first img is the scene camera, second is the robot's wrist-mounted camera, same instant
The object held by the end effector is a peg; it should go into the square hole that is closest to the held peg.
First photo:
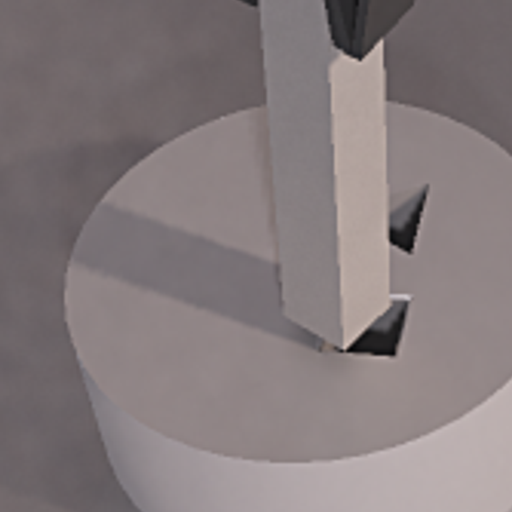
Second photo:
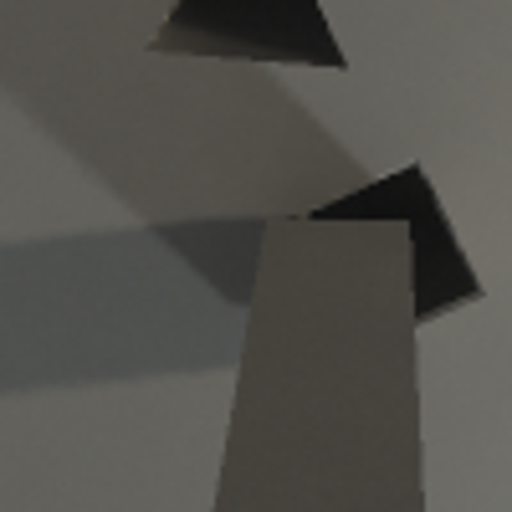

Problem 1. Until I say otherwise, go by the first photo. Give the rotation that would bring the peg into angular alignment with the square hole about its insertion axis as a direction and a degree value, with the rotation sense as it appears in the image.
anticlockwise 26 deg

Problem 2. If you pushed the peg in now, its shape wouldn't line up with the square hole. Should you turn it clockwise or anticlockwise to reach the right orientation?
Turn it anticlockwise.

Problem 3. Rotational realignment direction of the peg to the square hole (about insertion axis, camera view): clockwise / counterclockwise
counterclockwise

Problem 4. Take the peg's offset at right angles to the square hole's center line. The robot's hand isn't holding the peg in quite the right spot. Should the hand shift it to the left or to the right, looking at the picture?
It should shift it to the right.

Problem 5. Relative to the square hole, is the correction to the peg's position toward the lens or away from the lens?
Toward the lens

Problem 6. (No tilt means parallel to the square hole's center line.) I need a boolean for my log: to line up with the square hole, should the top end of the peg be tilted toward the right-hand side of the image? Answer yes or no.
no

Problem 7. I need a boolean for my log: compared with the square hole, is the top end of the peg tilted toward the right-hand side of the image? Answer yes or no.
yes
